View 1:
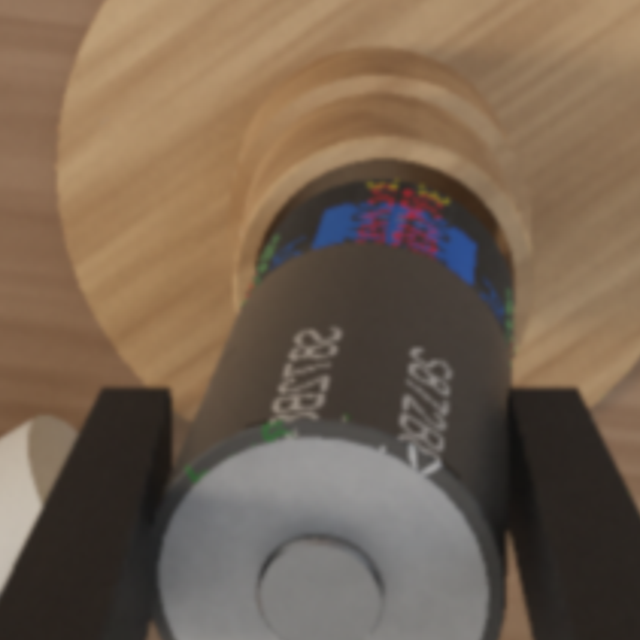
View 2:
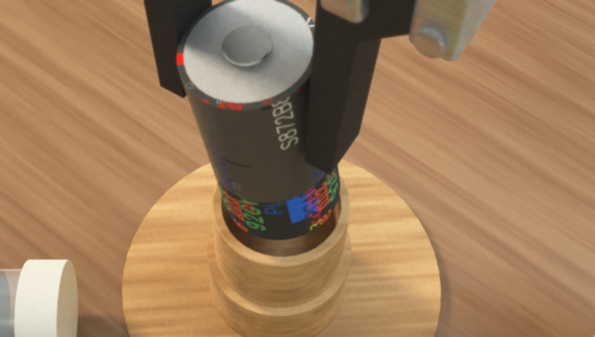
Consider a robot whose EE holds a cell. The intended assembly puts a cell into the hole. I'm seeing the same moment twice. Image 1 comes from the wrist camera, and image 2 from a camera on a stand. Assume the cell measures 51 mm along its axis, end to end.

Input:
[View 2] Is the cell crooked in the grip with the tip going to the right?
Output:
yes
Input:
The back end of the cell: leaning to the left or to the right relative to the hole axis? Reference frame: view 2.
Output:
left
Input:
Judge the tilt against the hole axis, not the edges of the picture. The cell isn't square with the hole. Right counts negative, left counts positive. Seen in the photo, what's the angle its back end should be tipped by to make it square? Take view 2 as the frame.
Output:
-8.0°
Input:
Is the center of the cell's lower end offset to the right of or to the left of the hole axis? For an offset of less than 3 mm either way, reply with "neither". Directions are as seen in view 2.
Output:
neither
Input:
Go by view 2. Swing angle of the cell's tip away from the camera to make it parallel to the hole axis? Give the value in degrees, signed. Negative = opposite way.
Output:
-1.0
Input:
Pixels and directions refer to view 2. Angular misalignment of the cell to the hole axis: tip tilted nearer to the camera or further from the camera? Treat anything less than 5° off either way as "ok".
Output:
ok
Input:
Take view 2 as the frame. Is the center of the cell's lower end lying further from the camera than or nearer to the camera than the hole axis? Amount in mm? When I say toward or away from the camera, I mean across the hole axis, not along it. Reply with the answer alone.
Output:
0 mm
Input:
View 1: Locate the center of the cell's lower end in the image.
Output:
(383, 300)
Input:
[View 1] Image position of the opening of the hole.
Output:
(384, 285)
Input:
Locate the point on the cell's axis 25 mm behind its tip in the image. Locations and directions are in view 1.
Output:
(358, 420)
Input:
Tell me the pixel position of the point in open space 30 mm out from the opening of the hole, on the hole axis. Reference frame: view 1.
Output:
(393, 398)
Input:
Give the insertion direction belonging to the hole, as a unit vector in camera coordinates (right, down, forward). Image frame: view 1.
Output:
[0.00, -0.16, 0.99]
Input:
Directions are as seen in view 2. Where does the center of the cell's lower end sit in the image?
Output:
(281, 188)
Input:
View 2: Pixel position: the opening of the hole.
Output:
(281, 203)
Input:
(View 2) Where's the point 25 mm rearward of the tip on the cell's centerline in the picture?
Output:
(266, 126)
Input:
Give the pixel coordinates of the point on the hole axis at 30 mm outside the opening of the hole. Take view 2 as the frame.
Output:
(284, 127)
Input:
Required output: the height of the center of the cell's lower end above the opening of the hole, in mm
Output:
6
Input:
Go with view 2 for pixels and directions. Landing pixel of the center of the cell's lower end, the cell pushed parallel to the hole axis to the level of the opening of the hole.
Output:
(281, 201)
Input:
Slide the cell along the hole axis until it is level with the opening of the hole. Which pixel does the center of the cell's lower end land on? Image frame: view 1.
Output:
(382, 282)
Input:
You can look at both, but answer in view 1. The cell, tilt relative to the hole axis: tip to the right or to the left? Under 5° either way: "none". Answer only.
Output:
right
